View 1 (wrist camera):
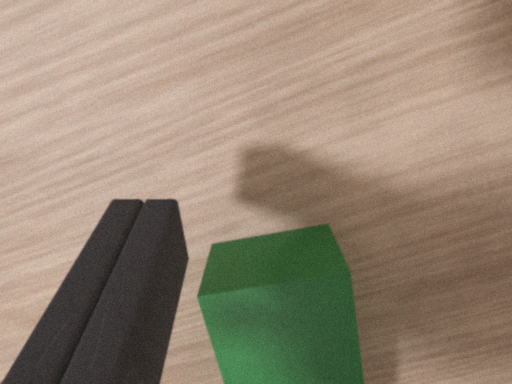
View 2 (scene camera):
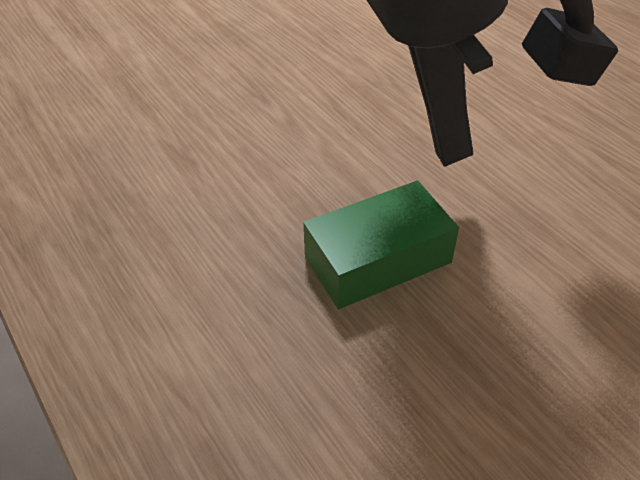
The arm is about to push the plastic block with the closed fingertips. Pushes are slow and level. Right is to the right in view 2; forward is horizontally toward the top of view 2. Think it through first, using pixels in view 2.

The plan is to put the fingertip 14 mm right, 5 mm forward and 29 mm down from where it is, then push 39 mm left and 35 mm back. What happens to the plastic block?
Center of mass: (379, 242)
Path: (467, 181) to (415, 218)
Looking along the push, its line passes 1 mm right of the center of mass.
That leaves almost no lever to turn it.
Answer: It slides along with almost no turn.
